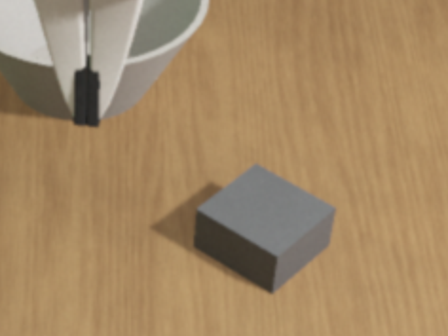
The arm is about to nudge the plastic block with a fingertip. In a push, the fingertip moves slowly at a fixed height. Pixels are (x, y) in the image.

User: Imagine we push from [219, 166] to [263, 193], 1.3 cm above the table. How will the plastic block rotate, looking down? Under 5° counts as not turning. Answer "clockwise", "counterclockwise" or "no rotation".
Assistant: clockwise
